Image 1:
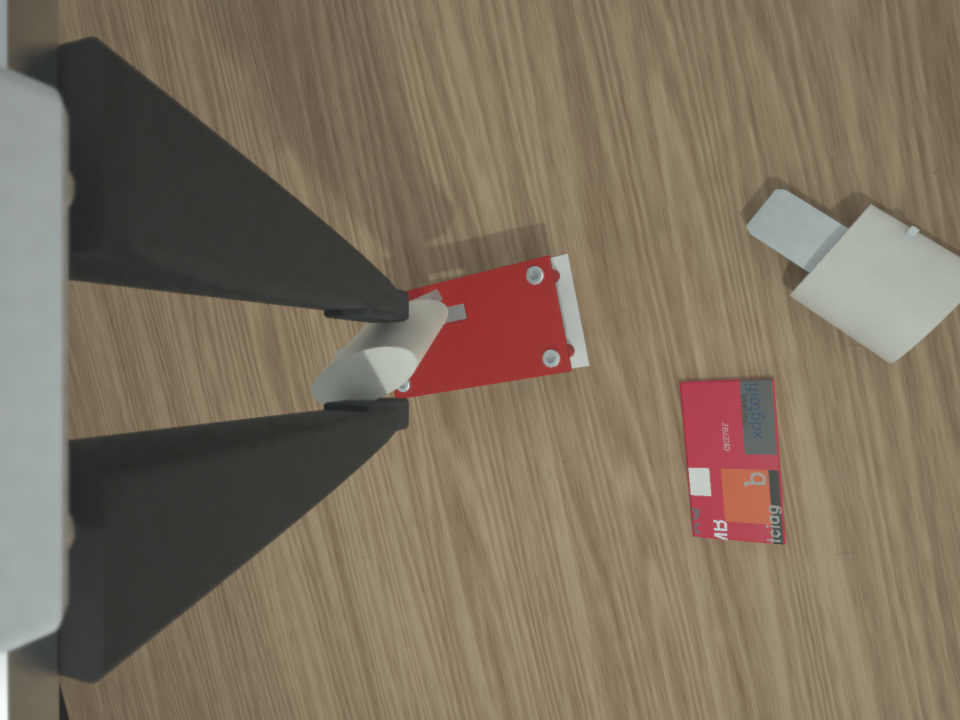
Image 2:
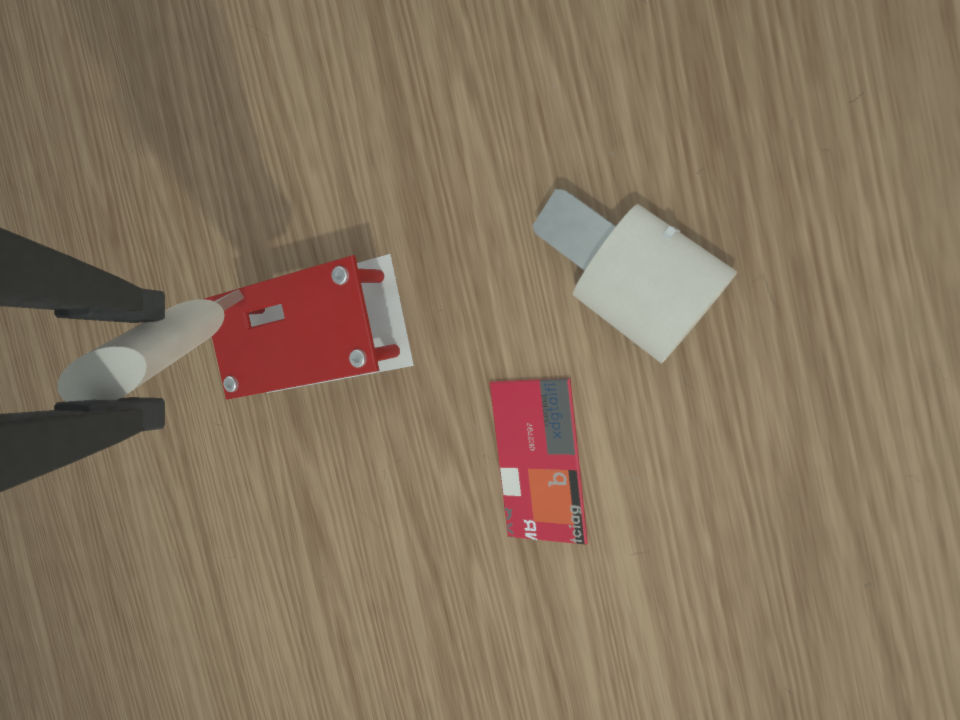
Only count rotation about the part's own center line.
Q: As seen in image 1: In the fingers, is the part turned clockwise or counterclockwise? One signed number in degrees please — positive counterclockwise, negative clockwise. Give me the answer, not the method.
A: 22

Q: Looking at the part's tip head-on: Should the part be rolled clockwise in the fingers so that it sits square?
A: No

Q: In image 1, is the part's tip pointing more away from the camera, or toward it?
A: Away
